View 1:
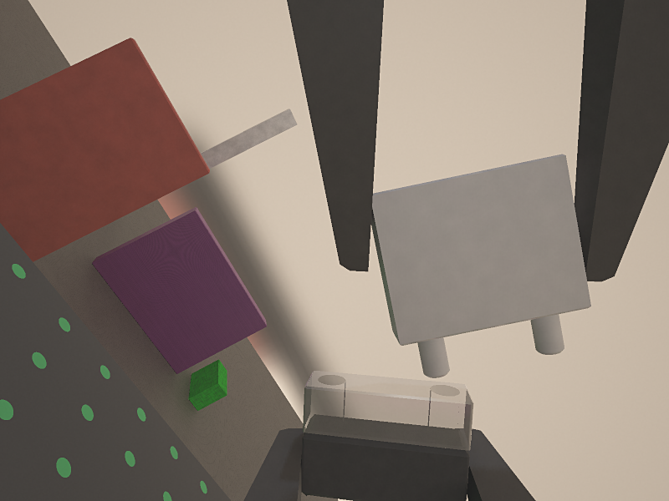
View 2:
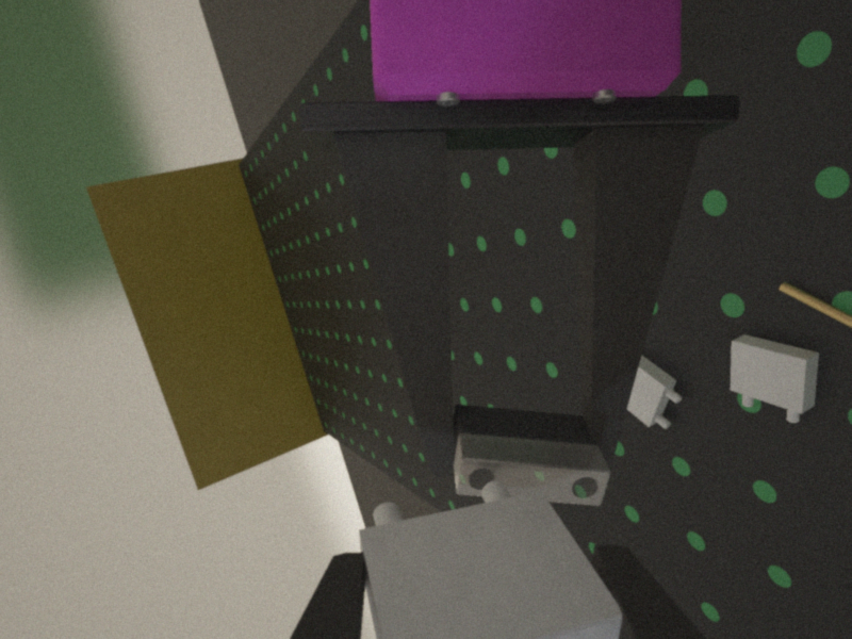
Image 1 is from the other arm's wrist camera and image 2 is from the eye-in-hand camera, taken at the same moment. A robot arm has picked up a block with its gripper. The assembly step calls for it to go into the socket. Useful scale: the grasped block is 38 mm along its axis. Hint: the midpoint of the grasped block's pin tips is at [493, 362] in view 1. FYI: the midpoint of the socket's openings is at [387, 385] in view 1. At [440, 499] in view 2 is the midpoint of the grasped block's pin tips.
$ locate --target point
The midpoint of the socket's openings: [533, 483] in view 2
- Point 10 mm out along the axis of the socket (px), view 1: [390, 338]
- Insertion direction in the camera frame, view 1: [-0.04, 0.99, 0.10]
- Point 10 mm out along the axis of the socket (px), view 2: [543, 515]
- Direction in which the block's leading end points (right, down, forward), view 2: [-0.27, -0.41, 0.87]
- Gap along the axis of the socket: 6 mm
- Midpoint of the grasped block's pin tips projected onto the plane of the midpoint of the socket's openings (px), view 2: [438, 480]
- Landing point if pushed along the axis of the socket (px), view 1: [491, 392]
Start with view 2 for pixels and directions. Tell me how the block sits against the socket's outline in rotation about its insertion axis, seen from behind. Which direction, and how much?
Counterclockwise, 8 degrees
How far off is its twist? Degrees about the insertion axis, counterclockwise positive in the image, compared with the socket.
+8
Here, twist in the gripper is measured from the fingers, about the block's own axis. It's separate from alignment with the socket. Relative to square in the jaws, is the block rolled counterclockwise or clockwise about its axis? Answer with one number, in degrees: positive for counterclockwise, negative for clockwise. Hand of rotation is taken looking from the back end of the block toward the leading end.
0
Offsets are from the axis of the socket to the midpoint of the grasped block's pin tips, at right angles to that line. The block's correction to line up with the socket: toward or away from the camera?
Away
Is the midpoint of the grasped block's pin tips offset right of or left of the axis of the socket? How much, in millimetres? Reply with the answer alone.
Left, 21 mm
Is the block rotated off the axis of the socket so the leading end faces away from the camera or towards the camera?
Towards
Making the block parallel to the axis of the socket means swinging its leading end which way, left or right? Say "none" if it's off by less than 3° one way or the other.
Right
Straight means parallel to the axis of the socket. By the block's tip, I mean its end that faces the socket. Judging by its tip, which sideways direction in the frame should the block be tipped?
Right
